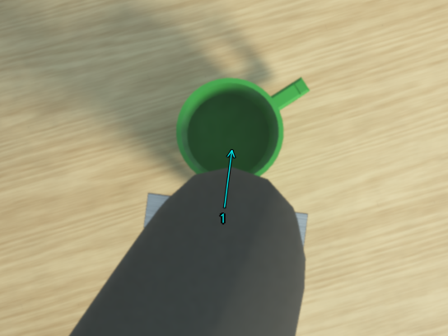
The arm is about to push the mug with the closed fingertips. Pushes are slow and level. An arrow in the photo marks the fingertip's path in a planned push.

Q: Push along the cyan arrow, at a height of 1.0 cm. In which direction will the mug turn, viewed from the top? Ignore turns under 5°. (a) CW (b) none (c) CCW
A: b

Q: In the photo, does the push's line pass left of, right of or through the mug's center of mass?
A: Through it

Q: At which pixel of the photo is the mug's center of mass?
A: (235, 129)

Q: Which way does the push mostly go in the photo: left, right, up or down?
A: up

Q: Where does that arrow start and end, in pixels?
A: From (224, 207) to (231, 150)
